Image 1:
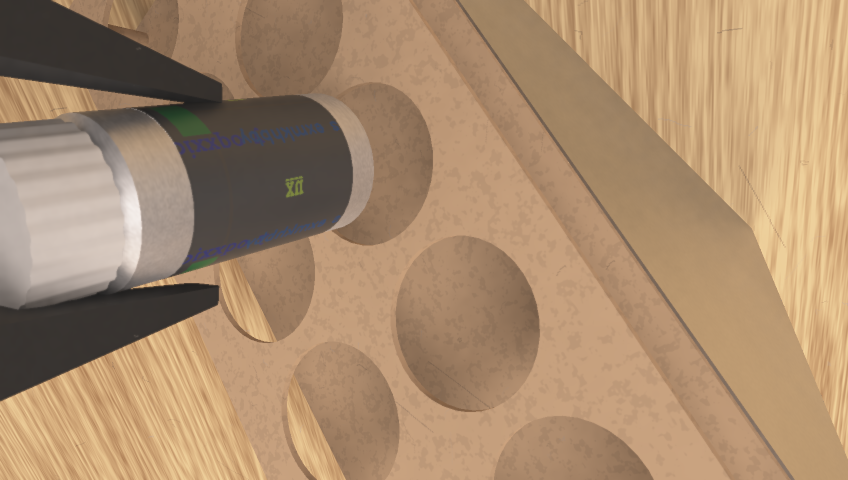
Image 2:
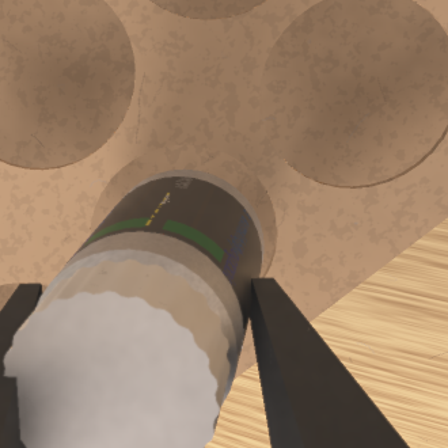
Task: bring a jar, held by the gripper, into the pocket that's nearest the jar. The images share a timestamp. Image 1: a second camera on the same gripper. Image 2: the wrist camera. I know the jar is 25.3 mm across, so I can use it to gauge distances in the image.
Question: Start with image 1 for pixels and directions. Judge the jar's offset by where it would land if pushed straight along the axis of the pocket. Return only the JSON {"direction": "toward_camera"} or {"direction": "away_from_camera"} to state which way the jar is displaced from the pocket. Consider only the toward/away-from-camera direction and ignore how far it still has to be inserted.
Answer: {"direction": "away_from_camera"}
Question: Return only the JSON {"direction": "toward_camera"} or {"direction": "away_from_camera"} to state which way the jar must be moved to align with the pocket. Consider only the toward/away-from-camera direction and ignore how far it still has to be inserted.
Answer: {"direction": "toward_camera"}
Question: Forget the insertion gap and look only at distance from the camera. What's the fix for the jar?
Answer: Move it toward the camera.
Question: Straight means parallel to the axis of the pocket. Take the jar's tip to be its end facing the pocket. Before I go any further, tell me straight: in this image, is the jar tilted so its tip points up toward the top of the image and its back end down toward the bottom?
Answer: Yes
